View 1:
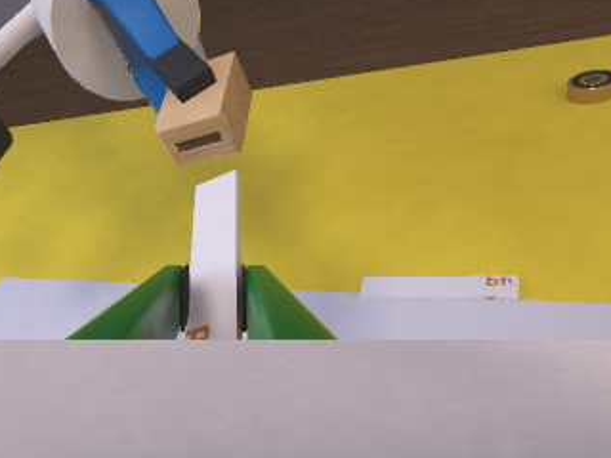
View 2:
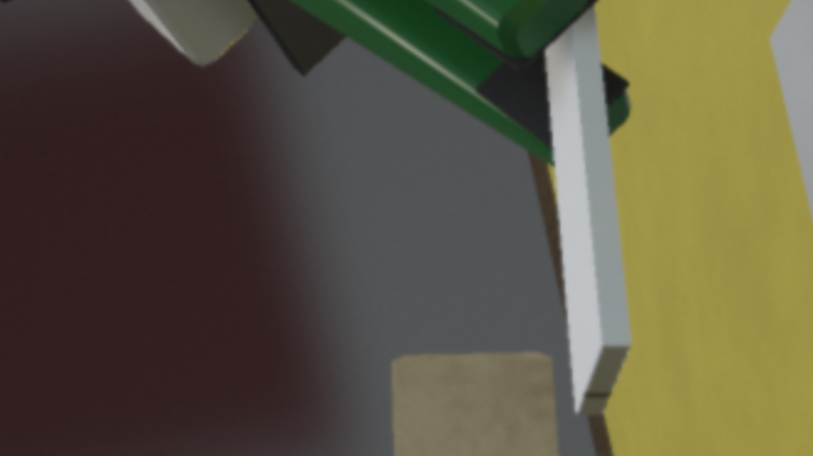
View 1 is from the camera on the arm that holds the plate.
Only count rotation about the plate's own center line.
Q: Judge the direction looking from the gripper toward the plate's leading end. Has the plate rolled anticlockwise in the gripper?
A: yes
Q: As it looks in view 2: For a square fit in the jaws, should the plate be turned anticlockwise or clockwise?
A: anticlockwise
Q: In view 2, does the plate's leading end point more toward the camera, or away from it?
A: toward
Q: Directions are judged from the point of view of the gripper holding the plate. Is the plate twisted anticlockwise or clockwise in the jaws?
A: anticlockwise
